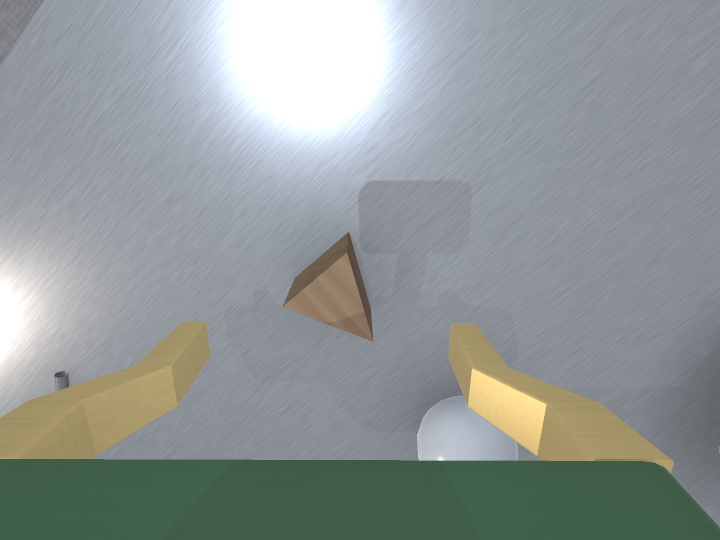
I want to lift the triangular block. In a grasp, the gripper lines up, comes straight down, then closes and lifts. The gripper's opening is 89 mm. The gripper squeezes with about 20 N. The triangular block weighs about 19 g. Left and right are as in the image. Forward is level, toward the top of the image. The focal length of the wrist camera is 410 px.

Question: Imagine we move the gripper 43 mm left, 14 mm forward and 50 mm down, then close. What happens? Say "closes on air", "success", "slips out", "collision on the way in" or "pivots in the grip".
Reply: collision on the way in

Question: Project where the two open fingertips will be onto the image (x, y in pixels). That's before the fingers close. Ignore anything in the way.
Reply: (150, 262) and (338, 264)

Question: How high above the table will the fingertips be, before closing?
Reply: 24 mm

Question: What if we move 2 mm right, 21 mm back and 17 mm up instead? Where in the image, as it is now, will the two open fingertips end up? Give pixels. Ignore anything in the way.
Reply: (204, 418) and (461, 419)

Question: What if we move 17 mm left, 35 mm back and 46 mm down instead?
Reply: (213, 358) and (391, 359)

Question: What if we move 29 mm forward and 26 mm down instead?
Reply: (221, 244) and (440, 246)
